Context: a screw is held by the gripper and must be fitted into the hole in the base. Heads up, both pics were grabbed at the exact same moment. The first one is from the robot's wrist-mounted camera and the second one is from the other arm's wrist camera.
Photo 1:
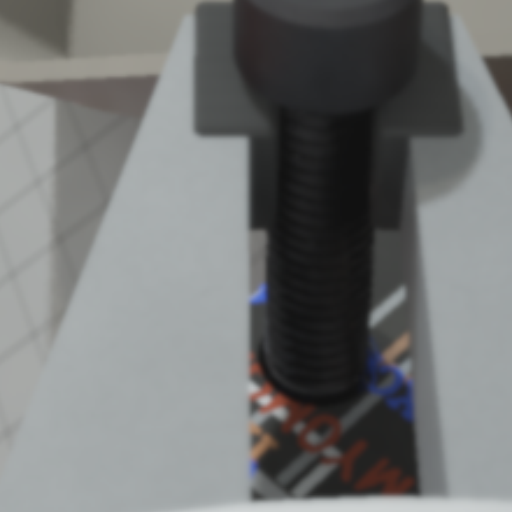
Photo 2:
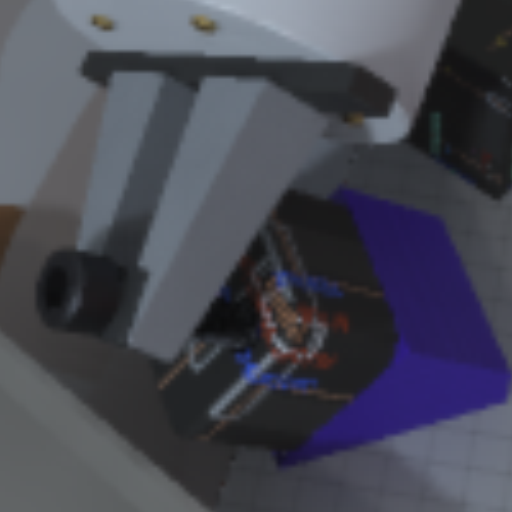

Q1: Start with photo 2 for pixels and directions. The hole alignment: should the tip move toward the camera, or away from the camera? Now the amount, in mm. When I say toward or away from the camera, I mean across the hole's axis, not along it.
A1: 0 mm
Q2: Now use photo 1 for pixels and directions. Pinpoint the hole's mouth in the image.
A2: [317, 356]
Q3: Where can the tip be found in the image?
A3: [316, 356]
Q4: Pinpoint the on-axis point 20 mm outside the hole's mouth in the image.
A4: [323, 199]
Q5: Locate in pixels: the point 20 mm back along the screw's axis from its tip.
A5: [321, 199]
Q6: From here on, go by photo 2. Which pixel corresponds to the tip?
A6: [243, 326]
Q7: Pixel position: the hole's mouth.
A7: [243, 326]
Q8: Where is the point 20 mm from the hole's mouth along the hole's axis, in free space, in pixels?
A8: [166, 311]
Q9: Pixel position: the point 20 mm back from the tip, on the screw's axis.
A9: [166, 310]
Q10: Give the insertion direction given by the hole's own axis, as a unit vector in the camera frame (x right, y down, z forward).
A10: [0.72, 0.14, 0.68]
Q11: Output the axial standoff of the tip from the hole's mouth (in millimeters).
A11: 0
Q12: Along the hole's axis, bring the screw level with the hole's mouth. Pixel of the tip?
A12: [244, 326]
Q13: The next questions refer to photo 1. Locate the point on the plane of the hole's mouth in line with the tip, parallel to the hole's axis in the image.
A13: [316, 357]
